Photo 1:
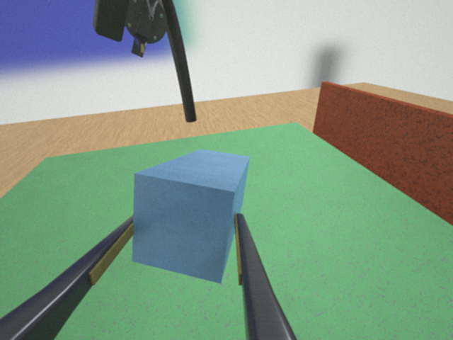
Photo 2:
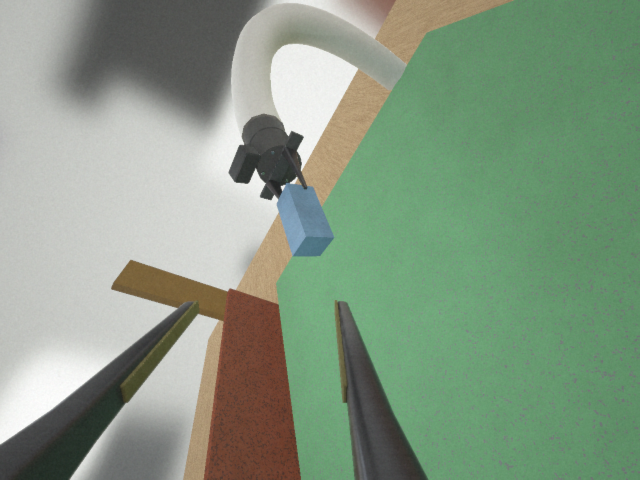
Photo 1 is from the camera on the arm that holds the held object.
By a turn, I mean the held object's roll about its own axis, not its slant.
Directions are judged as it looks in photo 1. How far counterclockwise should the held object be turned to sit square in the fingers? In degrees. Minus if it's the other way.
+7.8
